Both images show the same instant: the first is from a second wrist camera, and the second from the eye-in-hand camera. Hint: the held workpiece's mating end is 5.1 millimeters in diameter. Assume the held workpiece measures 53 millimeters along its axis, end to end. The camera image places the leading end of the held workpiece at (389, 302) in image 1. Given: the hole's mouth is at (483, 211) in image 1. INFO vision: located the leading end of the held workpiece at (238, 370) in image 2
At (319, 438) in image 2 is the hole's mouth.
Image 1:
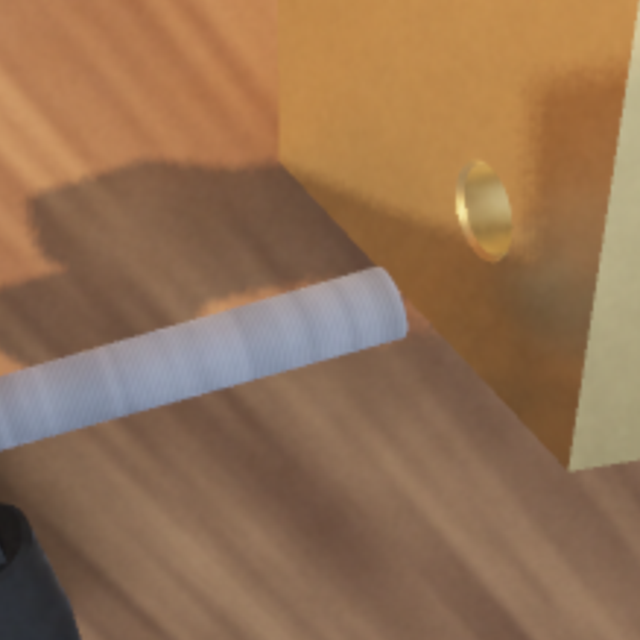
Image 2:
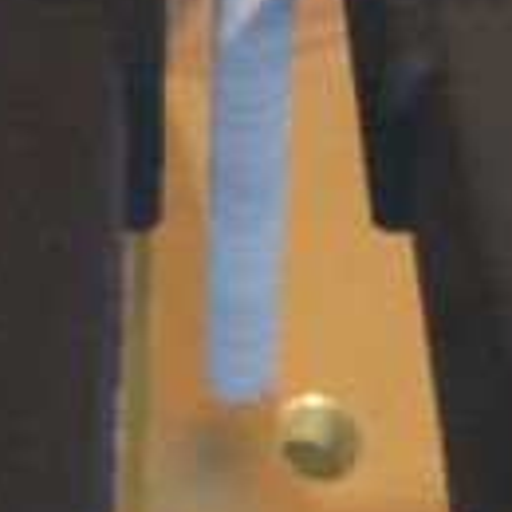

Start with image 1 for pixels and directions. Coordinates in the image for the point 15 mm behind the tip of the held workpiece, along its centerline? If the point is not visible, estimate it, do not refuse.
(172, 364)
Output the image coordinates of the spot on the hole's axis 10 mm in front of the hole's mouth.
(325, 240)
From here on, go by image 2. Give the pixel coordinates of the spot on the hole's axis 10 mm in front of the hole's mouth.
(346, 352)
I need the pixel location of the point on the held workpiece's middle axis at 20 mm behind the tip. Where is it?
(246, 173)
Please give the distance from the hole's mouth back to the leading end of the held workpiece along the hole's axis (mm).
5
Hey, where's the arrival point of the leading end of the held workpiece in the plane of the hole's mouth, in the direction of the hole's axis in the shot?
(227, 411)
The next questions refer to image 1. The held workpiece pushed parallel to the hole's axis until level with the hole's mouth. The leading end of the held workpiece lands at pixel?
(463, 288)
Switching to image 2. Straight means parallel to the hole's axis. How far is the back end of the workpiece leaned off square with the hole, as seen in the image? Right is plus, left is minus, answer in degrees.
-8°
